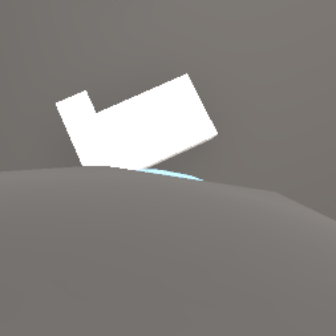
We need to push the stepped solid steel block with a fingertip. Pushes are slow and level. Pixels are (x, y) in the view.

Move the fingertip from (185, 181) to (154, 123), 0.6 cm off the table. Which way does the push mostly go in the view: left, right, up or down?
up

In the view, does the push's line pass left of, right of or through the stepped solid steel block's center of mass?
Right of it

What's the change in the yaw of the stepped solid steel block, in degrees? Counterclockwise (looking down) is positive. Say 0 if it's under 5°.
38
